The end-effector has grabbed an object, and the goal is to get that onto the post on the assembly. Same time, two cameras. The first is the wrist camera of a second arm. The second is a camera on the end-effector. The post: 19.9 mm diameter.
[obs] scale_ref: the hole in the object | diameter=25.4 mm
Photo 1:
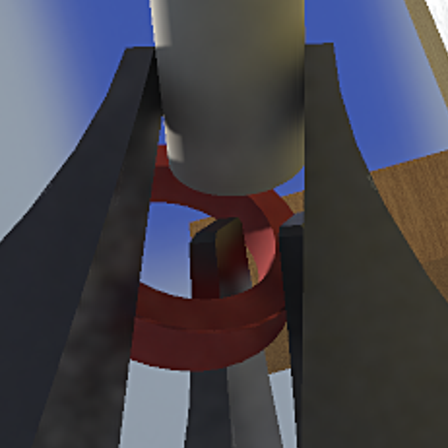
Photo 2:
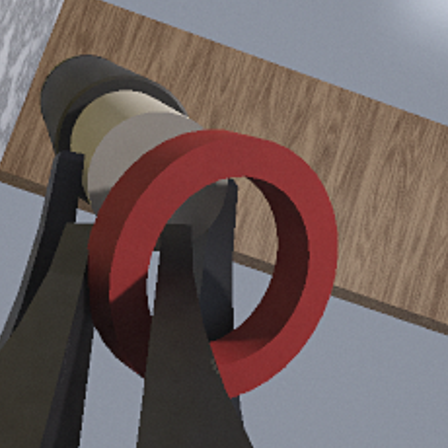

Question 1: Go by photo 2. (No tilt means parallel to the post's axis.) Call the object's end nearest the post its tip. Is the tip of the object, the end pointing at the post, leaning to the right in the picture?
No
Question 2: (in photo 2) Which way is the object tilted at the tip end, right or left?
Left
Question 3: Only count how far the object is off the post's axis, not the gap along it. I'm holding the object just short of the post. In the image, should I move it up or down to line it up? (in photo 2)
up
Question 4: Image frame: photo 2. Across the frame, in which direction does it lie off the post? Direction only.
right
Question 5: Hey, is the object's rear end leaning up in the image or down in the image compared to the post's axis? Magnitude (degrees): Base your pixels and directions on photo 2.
2° down
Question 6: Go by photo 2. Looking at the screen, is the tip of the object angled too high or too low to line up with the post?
Too high
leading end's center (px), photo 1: (187, 227)
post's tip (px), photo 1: (238, 153)
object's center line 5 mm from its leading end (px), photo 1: (178, 253)
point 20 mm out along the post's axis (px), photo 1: (246, 260)
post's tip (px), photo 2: (158, 182)
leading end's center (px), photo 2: (202, 258)
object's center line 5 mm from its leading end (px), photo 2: (222, 267)
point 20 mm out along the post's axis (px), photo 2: (183, 210)
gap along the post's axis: 0.63 cm
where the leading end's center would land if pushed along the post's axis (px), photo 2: (194, 247)
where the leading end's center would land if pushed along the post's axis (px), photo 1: (183, 190)
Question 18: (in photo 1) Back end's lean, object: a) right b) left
b
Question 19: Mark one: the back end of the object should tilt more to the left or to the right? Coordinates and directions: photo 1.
right
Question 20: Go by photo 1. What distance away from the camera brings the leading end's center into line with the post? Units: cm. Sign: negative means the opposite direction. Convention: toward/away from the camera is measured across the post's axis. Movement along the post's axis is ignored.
0.74
